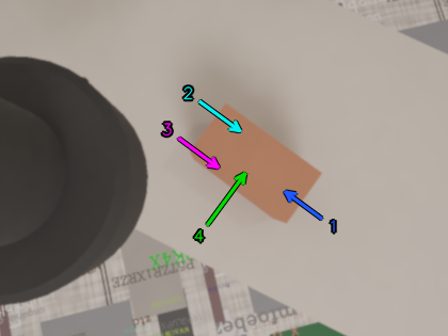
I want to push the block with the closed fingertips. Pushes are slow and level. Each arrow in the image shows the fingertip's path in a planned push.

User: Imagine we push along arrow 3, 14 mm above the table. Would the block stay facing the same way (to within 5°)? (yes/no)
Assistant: no

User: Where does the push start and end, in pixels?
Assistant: From (179, 138) to (217, 167)
